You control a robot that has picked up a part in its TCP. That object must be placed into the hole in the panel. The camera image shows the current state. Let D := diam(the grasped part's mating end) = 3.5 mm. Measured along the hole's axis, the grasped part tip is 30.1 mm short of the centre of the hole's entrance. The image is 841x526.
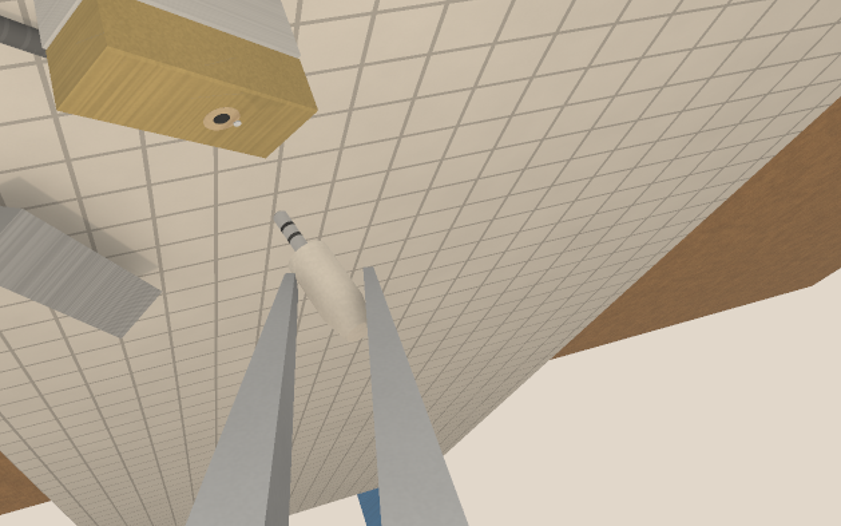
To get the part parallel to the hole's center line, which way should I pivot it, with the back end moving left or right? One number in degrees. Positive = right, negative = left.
-14

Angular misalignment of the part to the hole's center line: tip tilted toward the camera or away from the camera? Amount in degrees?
9° away
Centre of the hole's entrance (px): (221, 118)
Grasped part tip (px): (278, 214)
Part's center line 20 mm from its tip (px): (321, 275)
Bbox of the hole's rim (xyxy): [213, 113, 230, 124]
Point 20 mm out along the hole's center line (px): (241, 185)
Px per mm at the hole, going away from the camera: 2.3
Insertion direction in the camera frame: [-0.30, -0.85, 0.44]
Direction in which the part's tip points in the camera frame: [-0.50, -0.68, 0.54]
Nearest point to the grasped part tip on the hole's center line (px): (251, 221)
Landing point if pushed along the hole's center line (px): (246, 112)
